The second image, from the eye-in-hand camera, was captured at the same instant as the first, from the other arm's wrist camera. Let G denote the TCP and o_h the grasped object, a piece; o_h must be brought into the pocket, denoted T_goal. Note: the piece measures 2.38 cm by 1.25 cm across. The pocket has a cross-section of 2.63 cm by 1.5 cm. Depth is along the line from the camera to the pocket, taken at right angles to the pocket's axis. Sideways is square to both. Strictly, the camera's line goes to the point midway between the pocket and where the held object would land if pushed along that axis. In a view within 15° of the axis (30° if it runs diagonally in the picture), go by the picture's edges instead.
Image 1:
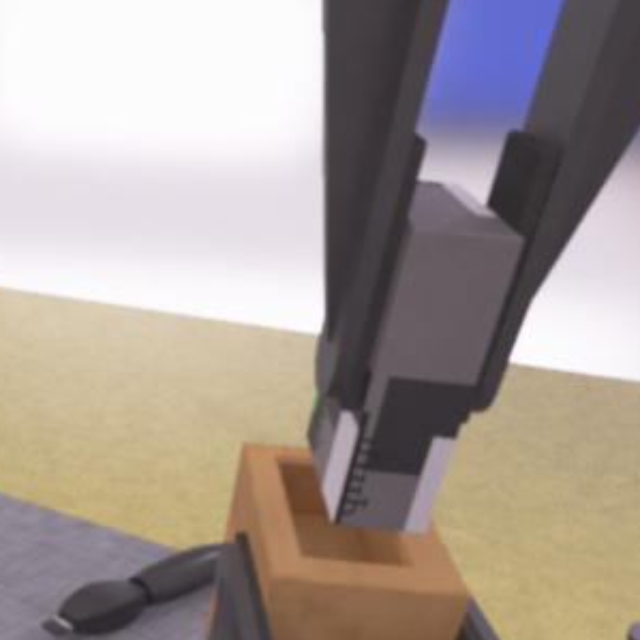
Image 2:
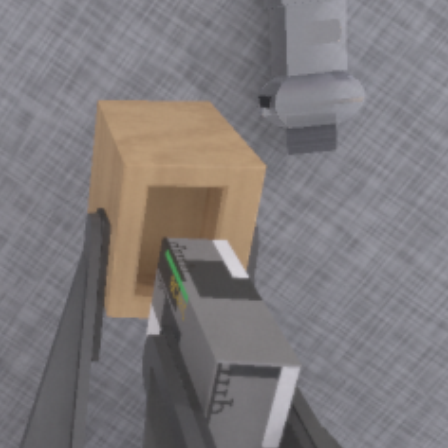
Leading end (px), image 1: x=359, y=482
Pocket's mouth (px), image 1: x=337, y=506
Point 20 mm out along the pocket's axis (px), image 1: x=366, y=397
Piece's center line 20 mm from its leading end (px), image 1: x=393, y=362
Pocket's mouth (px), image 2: x=177, y=245
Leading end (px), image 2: x=184, y=290
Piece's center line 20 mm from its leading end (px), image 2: x=208, y=345
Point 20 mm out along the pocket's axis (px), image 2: x=200, y=293
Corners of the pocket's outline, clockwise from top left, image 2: x=148, y=187, x=224, y=189, x=205, y=300, x=134, y=297
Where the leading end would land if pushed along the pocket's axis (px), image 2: x=175, y=269
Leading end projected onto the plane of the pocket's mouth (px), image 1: x=346, y=528

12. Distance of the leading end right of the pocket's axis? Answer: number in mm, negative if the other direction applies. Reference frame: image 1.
2.3

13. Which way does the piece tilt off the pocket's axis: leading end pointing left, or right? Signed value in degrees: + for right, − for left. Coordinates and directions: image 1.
0

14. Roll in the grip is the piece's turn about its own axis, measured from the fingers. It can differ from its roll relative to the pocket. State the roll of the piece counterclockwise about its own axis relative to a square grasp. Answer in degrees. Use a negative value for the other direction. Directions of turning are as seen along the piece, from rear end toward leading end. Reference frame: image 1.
0

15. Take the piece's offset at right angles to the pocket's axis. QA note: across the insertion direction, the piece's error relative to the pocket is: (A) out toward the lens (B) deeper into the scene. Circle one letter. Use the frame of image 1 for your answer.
A

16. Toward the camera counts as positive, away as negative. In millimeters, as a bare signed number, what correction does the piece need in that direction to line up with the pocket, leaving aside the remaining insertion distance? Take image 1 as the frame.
-5.4

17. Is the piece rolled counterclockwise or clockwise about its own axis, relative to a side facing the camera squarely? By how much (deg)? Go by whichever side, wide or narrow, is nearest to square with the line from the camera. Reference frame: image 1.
Counterclockwise, 19°
